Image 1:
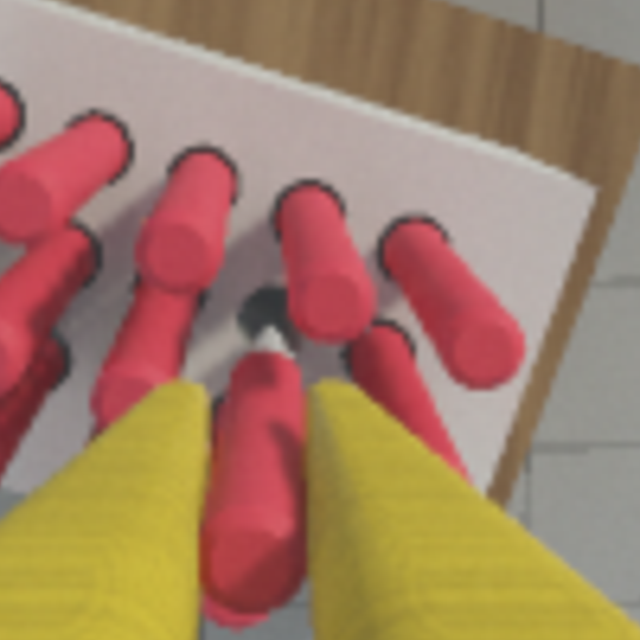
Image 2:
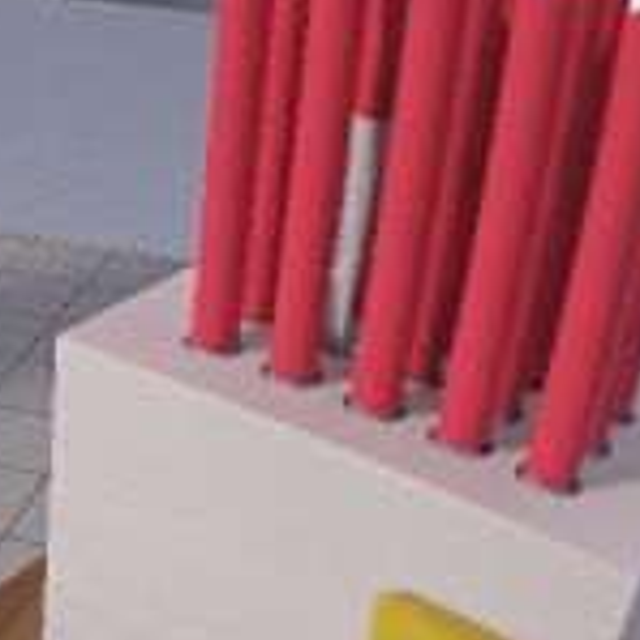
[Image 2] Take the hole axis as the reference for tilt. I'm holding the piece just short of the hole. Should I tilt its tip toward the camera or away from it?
Toward the camera.
